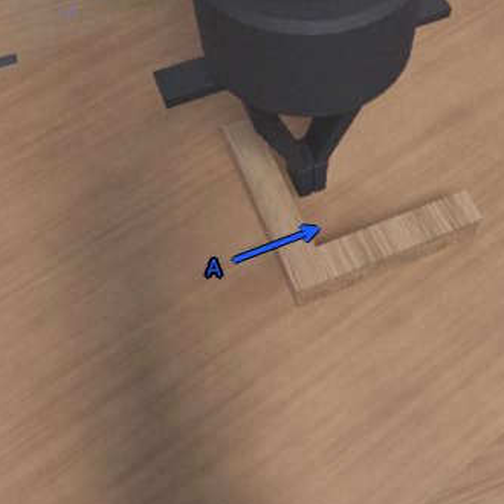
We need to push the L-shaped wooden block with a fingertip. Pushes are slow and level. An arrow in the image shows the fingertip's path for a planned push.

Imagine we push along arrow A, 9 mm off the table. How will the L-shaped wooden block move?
It slides along with almost no turn.
